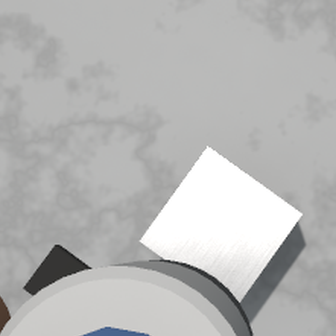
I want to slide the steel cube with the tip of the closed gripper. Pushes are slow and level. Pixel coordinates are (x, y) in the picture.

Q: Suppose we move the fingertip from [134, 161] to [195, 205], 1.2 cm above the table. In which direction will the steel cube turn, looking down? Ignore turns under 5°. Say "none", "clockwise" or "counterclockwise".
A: none
